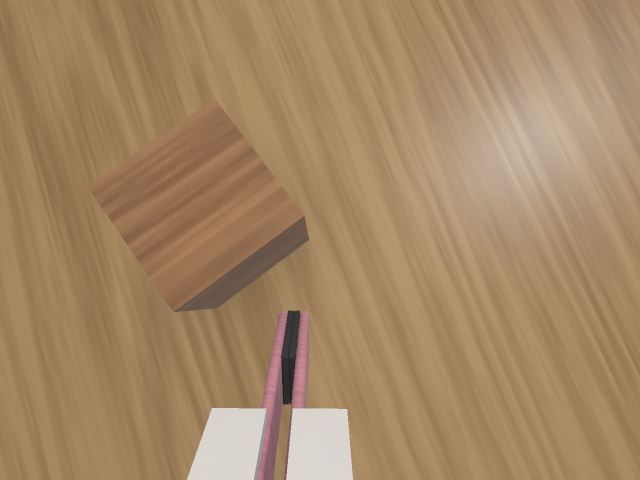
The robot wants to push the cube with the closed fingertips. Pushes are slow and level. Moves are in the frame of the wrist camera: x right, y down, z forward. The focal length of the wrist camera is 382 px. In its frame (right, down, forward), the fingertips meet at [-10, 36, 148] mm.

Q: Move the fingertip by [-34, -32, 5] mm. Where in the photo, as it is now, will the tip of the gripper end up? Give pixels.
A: [209, 249]

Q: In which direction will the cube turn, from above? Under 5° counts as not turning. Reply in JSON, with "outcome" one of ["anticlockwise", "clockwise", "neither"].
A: {"outcome": "clockwise"}
